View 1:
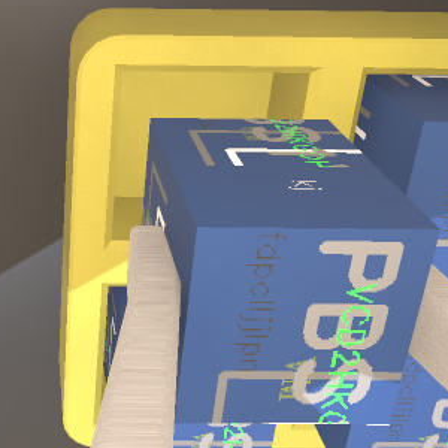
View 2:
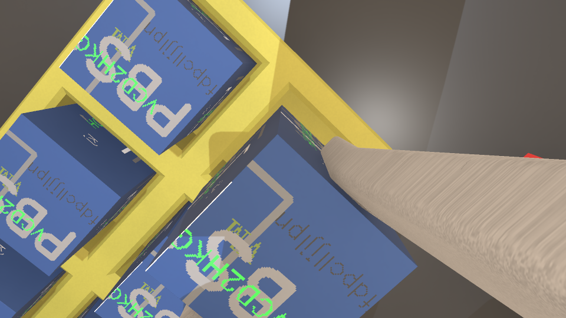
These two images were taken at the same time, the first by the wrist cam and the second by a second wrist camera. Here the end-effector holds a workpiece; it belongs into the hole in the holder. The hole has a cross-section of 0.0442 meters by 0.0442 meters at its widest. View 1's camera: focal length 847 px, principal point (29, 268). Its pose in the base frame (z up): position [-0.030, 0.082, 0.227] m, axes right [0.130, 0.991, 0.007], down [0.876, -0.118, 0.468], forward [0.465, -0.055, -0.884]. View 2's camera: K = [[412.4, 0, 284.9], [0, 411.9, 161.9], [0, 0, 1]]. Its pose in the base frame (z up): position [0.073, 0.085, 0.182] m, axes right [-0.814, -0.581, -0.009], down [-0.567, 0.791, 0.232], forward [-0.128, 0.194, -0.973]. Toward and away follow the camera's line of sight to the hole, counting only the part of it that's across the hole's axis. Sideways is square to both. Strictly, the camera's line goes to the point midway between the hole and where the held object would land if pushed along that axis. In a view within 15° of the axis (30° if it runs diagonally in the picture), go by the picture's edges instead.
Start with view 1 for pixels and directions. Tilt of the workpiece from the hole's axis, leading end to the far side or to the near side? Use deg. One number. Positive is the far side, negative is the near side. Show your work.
If it were straight, the workpiece would be seen about 27° from end-on
It's seen about 27° from end-on
Its rear end leans 27 - 27 = 0°
So: 0
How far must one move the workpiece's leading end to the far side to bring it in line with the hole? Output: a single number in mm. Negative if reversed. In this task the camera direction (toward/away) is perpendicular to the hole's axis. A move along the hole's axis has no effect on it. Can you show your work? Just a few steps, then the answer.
View 1: leading end at (228, 200), hole at (207, 163)
View 2: leading end at (283, 187), hole at (290, 174)
Let g be the gap along the axis, d the offset away from view 1's camera, and s the offset to the right in view 1
s ≈ 0.1 mm
In view 1 it looks 9.6 mm out along the axis: 0.41 g + 0.91 d = 9.6
In view 2 it looks -2.4 mm across the axis (right is positive): -0.97 d - 0.22 s = -2.4
Solving: g = 18.0 mm, d = 2.5 mm
So: -2.5
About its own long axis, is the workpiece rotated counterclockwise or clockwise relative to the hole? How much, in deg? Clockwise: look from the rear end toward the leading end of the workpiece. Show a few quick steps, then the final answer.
Across its leading end, its midline runs from (143, 200) to (313, 201)
Matched to the hole, that would run from (143, 200) to (313, 201)
So it's rolled about 0°
So: 0 degrees
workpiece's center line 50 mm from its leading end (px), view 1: (289, 314)
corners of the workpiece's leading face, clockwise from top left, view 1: (150, 117), (328, 119), (299, 276), (137, 275)
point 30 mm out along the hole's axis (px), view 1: (234, 214)
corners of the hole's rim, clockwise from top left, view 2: (289, 89), (374, 172), (292, 250), (207, 175)
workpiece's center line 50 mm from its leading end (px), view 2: (281, 255)
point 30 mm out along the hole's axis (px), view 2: (291, 199)
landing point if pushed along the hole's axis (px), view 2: (284, 173)
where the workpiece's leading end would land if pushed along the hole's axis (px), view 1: (212, 171)
